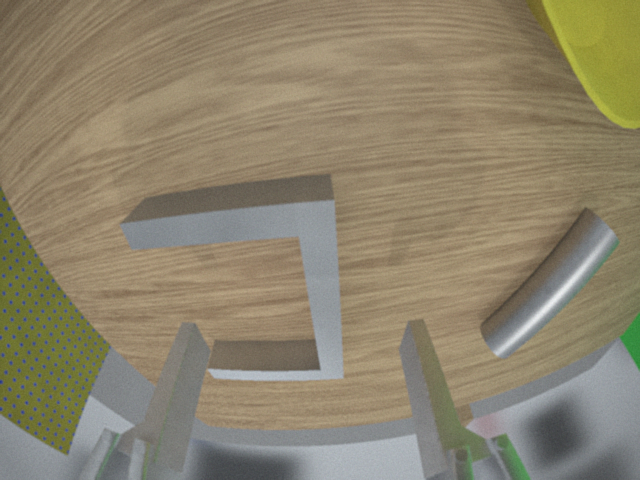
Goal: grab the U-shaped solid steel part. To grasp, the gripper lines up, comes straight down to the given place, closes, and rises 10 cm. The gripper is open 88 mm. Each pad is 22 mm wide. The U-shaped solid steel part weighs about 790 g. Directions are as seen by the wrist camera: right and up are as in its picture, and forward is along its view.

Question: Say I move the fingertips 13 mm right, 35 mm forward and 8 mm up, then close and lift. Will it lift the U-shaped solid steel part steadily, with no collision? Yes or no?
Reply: Yes

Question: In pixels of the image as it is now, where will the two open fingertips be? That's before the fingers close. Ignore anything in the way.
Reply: (248, 305) and (408, 300)

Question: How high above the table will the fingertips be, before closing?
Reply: 11 mm
